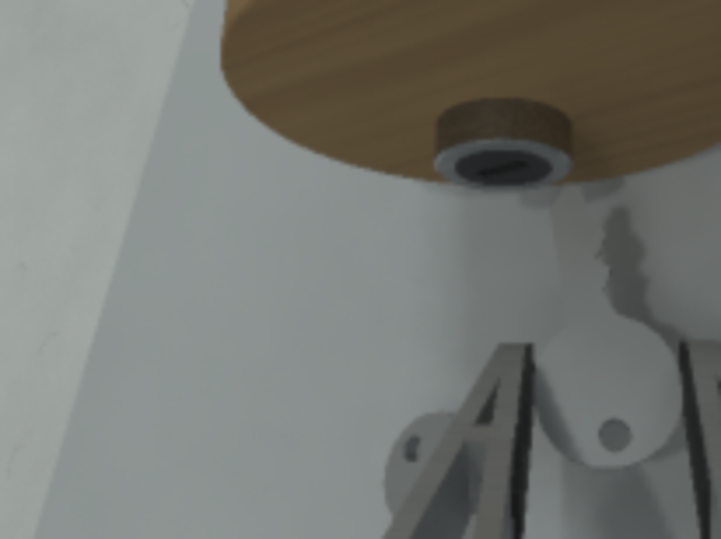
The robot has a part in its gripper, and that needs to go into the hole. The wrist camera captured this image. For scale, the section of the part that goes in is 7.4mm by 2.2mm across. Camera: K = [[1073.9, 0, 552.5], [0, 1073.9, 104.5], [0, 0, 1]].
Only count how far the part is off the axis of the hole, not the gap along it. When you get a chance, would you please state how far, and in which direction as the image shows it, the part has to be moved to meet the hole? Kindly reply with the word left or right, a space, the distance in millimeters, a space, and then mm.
left 9.5 mm
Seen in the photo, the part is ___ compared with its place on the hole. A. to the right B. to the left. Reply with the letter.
A
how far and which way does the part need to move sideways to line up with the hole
9.5 mm left
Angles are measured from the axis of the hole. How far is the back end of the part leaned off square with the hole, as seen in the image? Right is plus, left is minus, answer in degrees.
8.2°
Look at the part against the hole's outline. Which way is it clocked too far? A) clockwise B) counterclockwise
A
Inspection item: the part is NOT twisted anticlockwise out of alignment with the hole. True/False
True
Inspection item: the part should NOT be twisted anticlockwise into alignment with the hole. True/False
False
